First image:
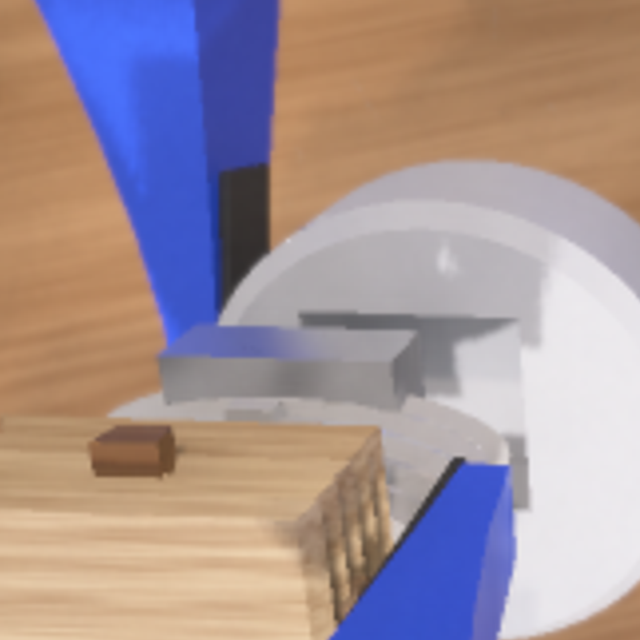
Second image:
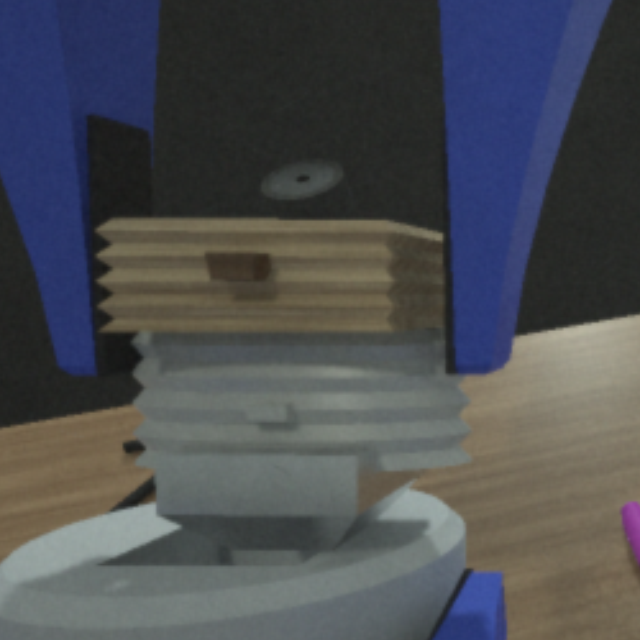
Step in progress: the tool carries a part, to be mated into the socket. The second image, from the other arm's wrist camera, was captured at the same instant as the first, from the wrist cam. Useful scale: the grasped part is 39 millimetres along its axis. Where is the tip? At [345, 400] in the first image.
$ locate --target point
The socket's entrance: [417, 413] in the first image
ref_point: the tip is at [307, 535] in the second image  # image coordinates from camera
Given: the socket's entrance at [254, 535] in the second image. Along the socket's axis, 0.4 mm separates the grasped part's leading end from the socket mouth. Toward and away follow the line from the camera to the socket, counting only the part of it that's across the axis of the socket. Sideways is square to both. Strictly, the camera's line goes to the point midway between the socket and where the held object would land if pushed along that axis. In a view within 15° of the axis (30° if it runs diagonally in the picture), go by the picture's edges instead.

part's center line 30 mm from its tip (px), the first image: [186, 572]
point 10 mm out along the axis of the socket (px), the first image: [378, 463]
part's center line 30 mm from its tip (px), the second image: [301, 298]
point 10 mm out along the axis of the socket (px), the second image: [252, 458]
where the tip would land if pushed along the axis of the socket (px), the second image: [307, 538]
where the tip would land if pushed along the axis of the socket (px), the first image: [346, 398]

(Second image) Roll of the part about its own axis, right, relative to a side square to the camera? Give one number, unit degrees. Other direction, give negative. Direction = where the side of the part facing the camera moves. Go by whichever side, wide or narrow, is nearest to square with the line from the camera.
-26

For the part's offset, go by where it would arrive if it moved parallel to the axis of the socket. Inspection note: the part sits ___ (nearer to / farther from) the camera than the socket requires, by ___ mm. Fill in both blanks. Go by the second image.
Nearer to, 4.9 mm

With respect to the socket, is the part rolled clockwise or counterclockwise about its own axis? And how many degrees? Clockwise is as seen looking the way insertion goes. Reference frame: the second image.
0°

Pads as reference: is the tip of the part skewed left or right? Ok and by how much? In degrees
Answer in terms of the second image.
0°
